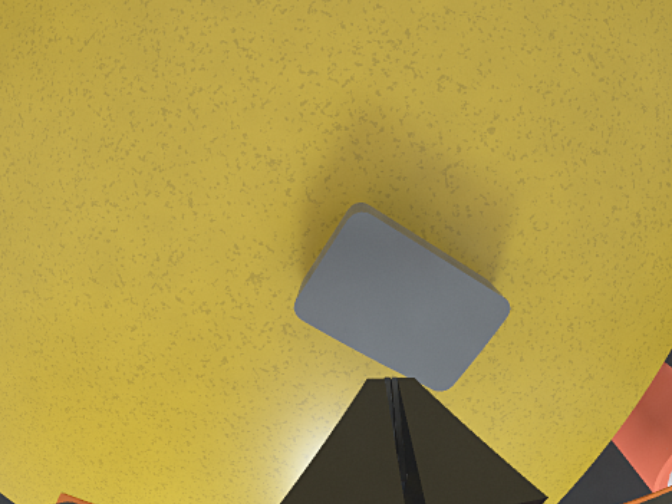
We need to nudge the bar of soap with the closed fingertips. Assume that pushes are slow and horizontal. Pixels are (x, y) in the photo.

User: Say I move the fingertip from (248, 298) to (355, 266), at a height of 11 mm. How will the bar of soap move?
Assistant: It slides, and turns clockwise by about 15° (seen from above).
